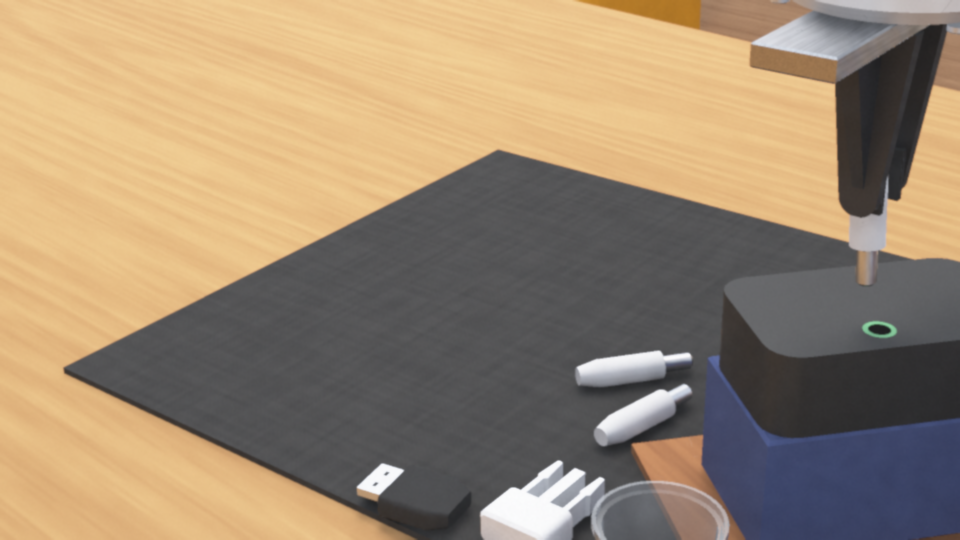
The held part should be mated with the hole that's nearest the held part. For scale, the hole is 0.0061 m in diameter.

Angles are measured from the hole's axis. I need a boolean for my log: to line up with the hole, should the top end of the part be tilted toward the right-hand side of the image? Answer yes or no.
yes
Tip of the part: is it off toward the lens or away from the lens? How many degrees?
Toward the lens, 4.1°
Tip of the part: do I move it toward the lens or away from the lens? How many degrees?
Away from the lens, 4.1°
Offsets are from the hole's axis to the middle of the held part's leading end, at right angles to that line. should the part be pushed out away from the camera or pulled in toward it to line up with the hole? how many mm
pulled in toward the camera, 3.8 mm
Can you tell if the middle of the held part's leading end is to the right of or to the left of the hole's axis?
left
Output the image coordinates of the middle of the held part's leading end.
[865, 283]
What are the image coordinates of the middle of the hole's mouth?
[879, 329]
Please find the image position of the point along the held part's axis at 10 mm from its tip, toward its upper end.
[867, 248]
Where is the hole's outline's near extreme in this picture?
[879, 334]
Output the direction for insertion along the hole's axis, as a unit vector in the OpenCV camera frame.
[0.02, 0.90, 0.44]
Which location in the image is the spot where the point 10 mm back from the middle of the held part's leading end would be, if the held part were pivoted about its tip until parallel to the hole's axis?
[869, 249]
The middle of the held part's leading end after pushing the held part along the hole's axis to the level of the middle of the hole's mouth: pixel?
[861, 320]
